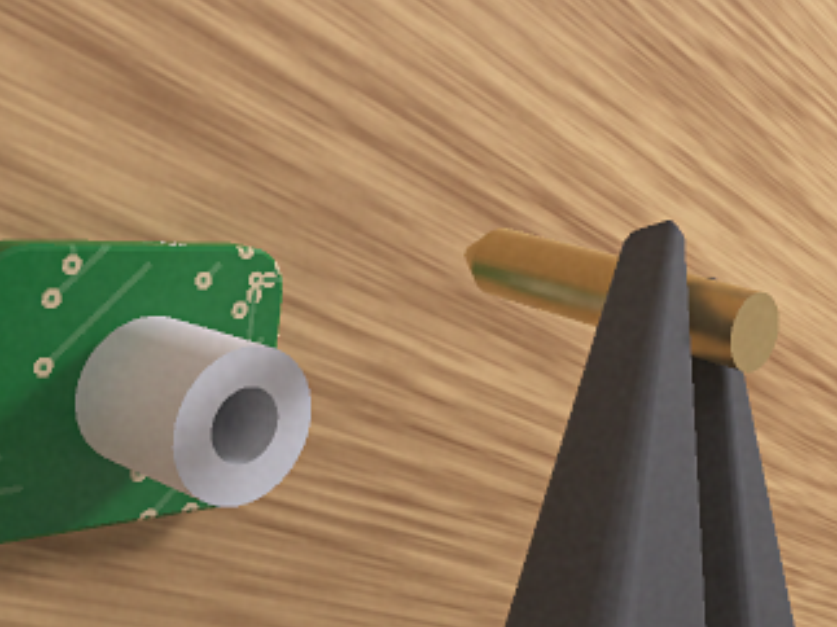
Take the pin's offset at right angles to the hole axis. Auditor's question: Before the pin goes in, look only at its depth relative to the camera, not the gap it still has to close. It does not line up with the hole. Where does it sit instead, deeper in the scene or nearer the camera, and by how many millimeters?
Deeper in the scene, 14.9 mm

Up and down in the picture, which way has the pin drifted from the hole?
Up

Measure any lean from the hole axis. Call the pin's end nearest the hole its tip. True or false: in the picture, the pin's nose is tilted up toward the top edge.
True

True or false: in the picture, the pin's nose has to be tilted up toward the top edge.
False

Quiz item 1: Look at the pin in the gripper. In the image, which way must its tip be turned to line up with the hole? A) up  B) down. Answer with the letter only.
B
